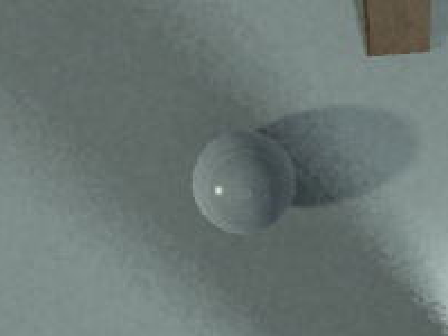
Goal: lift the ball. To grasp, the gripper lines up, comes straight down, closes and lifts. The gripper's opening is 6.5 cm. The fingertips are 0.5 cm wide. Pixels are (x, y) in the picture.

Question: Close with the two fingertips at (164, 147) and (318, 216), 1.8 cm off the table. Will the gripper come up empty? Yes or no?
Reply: No
